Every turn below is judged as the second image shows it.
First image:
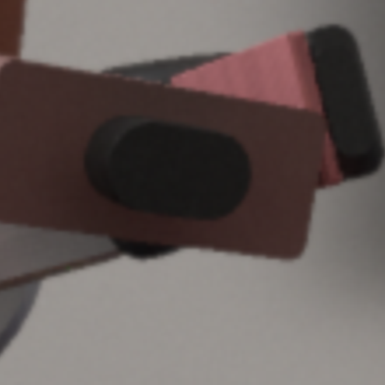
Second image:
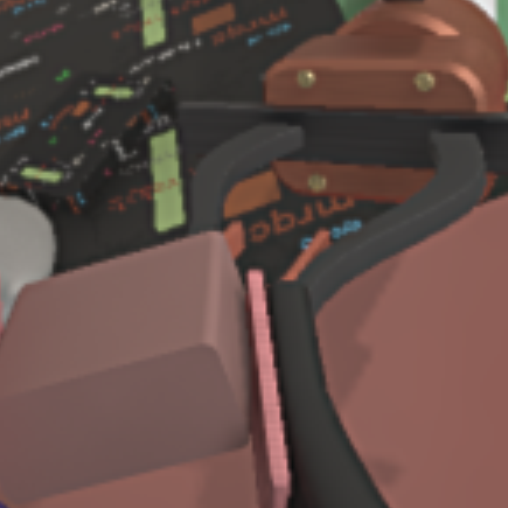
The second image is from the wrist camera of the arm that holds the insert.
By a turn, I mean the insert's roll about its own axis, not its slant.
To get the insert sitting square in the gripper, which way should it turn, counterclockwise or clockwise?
Clockwise
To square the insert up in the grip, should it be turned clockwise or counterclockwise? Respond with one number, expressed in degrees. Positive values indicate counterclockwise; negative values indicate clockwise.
-21
